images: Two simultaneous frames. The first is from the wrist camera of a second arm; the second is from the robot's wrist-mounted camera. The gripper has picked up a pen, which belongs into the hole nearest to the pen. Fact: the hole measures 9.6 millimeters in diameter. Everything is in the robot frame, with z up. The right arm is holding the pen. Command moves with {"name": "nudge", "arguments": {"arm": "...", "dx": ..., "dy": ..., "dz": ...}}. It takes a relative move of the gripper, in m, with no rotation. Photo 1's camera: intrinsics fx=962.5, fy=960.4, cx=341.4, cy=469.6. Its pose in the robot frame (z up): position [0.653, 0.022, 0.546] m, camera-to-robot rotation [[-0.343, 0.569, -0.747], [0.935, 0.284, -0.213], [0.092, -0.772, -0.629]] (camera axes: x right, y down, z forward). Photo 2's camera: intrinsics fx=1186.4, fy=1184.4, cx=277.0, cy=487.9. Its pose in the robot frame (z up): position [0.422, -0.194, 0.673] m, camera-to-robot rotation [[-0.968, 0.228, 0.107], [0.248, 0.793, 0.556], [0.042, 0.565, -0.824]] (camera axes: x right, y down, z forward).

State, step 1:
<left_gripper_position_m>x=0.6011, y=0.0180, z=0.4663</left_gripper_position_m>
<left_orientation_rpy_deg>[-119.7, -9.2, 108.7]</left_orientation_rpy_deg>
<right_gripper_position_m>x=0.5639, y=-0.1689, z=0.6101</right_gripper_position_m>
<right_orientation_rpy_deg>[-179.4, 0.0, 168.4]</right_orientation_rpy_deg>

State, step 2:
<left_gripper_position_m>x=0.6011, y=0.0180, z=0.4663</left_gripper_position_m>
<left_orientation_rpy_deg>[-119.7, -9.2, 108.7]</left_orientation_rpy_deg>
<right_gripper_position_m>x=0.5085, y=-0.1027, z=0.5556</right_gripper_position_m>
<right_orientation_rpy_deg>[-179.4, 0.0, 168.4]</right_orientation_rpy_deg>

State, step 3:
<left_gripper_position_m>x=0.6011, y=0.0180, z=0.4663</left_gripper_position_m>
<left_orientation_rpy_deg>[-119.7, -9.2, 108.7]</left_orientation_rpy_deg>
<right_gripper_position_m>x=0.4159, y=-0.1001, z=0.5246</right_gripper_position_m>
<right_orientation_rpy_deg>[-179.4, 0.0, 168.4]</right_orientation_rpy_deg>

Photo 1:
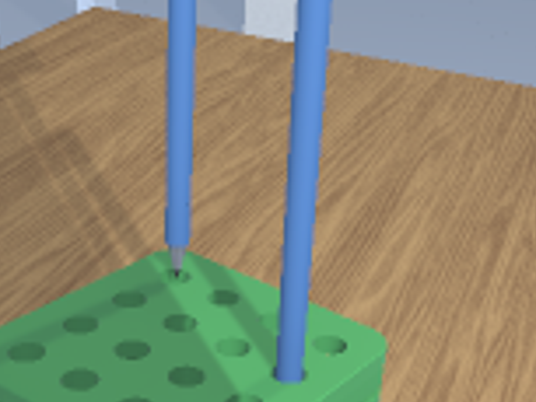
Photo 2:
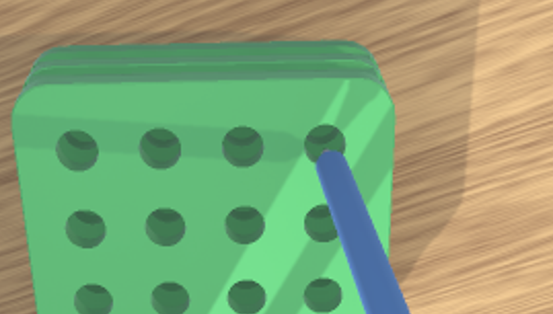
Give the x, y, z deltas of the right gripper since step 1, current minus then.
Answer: x=-0.1480, y=0.0688, z=-0.0855
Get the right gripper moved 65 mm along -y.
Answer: {"name": "nudge", "arguments": {"arm": "right", "dx": 0.0000, "dy": -0.0650, "dz": 0.0000}}
